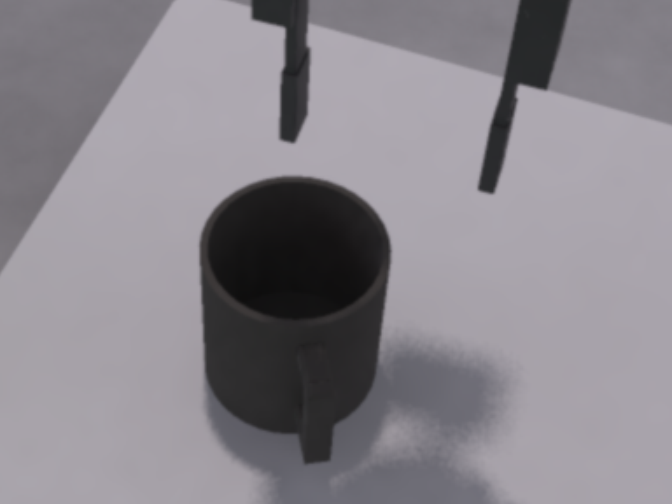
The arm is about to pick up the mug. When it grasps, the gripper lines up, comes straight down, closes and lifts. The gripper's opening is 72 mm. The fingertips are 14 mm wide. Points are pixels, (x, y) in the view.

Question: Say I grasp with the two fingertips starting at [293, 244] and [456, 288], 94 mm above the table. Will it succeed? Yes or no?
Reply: No
